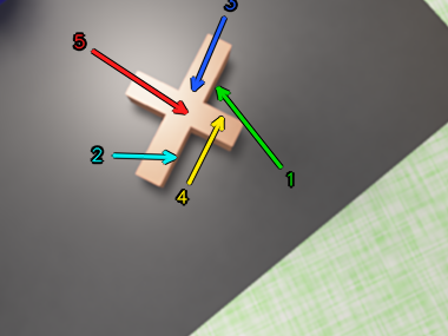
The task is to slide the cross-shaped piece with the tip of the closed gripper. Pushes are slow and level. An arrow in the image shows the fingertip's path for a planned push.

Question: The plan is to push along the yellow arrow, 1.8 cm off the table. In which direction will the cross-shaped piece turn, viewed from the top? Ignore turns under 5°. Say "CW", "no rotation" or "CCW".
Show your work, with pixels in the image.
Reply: The push goes from (189, 182) to (221, 118).
In the image, it goes mostly up.
The center of mass is at (185, 112).
The push's line passes right of the center of mass.
Pushing up, right of the center of mass, turns it counterclockwise.
Answer: CCW
